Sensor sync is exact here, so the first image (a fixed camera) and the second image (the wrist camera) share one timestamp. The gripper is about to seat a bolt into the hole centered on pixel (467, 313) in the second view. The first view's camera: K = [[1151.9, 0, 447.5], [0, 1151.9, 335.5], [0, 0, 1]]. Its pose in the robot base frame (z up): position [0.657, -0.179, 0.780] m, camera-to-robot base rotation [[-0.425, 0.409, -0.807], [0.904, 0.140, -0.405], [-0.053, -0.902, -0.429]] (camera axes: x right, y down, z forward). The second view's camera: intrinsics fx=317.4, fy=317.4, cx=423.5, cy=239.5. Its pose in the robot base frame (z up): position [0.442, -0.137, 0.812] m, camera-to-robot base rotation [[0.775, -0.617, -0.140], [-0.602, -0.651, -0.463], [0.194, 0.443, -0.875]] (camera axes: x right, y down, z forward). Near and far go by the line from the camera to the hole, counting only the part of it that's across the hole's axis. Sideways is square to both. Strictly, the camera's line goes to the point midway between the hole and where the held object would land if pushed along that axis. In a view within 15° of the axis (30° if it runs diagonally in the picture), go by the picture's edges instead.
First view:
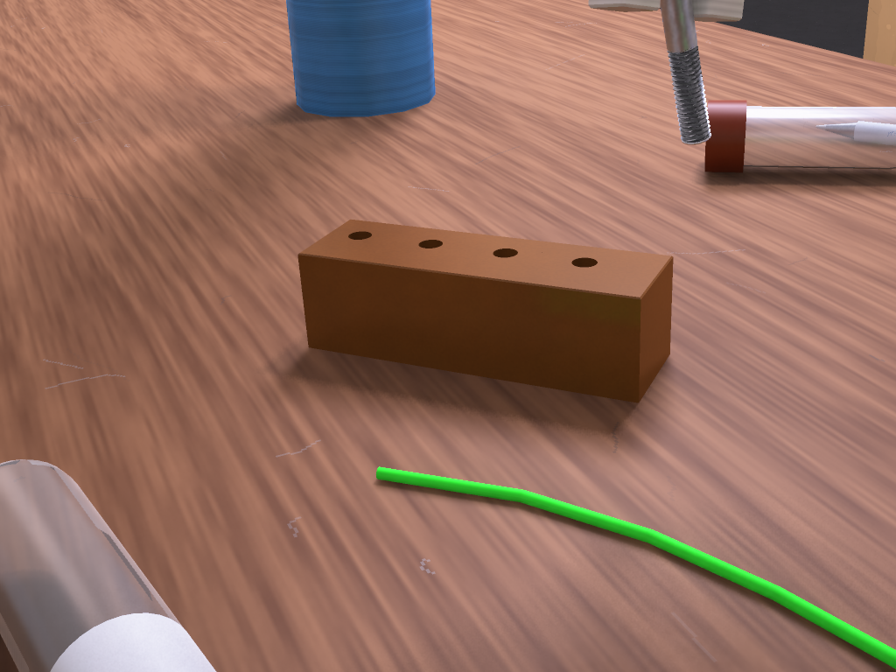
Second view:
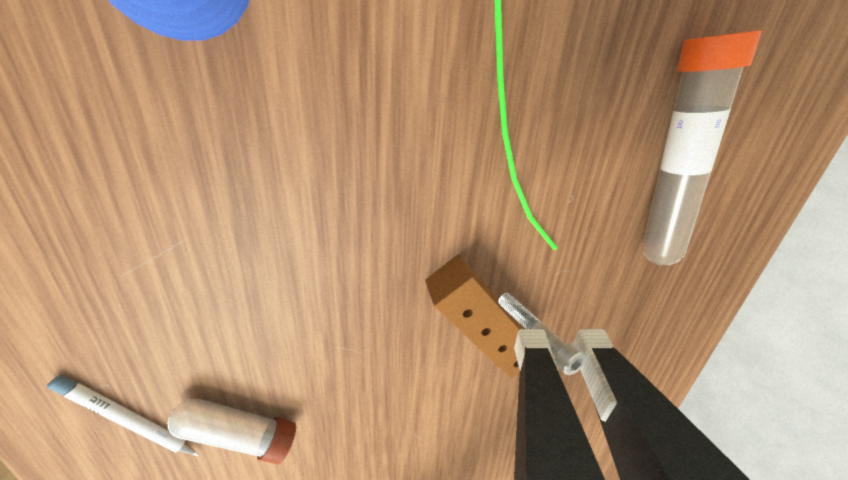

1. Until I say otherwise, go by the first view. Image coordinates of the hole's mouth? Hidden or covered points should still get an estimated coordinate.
(584, 262)
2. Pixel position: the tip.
(696, 138)
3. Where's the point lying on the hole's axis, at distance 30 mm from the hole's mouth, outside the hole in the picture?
(584, 142)
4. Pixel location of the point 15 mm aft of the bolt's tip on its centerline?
(685, 67)
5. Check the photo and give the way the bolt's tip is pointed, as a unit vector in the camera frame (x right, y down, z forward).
[0.25, 0.83, 0.51]
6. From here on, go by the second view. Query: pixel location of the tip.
(504, 298)
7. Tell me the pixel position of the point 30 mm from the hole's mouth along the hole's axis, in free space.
(486, 352)
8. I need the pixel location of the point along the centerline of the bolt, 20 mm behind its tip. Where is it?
(538, 329)
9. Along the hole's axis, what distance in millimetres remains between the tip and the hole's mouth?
40.1 mm
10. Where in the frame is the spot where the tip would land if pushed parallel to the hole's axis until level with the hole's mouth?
(472, 252)
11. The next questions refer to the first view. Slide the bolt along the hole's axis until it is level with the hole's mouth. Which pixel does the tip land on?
(688, 321)
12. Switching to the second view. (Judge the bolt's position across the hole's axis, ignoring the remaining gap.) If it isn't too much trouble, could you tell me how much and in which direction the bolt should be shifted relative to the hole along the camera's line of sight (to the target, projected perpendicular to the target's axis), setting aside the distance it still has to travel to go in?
36.0 mm away from the camera
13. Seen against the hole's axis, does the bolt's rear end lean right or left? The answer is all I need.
Right
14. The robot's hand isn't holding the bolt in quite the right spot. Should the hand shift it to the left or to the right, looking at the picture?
It should shift it to the left.
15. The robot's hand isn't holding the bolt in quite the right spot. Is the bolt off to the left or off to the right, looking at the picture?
It's off to the right.
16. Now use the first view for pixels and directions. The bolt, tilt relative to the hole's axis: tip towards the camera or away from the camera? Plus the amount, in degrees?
8 degrees away
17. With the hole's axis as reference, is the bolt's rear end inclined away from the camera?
No
